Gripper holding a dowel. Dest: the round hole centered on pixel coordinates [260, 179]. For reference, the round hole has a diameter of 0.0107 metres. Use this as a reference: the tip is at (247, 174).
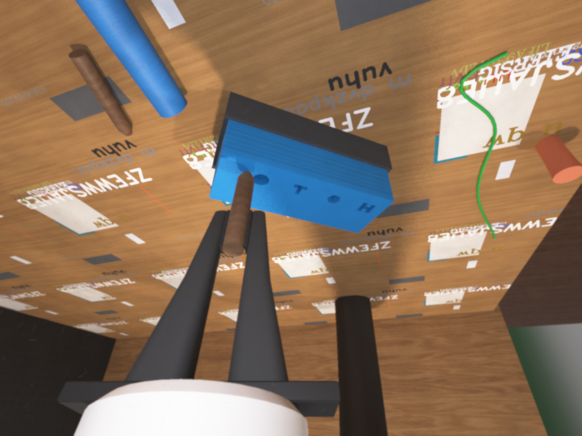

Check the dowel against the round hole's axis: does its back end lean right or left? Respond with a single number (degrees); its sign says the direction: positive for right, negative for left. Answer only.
-1
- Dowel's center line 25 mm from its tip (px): (242, 200)
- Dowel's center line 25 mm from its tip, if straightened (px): (242, 206)
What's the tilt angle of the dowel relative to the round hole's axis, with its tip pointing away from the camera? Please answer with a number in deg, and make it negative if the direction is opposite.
+12
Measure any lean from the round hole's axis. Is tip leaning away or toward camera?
away
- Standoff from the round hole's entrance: 2.5 mm
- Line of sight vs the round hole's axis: 49 degrees
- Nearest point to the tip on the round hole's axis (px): (260, 182)
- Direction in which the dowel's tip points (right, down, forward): [0.00, -0.70, 0.72]
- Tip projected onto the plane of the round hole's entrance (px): (247, 171)
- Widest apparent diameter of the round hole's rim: 16 px
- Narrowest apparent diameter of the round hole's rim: 11 px
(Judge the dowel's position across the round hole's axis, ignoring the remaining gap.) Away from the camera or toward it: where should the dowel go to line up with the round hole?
Away from it
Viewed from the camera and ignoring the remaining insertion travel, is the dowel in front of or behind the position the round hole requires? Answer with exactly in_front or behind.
in_front
